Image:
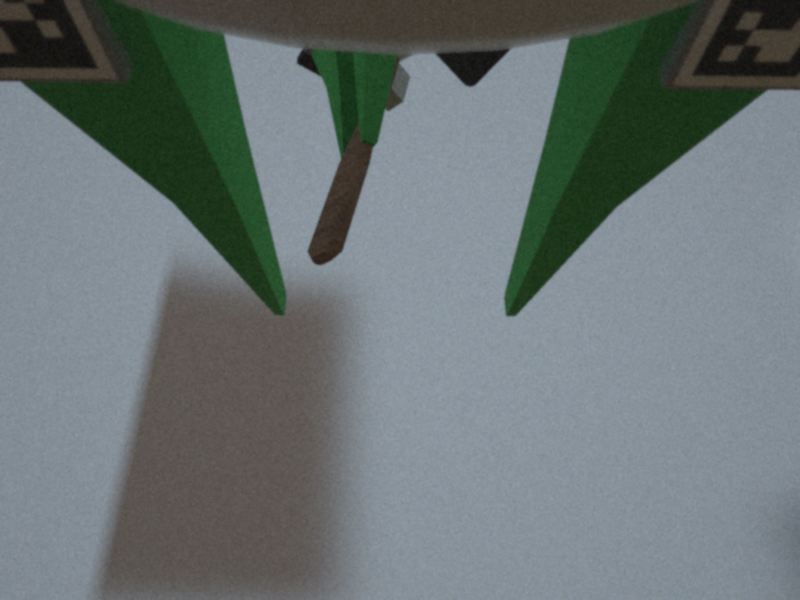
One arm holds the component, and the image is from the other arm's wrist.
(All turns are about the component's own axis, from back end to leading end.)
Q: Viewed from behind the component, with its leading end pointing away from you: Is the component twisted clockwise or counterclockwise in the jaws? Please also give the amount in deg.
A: Counterclockwise, 15°
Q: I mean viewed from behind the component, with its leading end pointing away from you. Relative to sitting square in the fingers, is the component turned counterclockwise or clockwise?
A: Counterclockwise
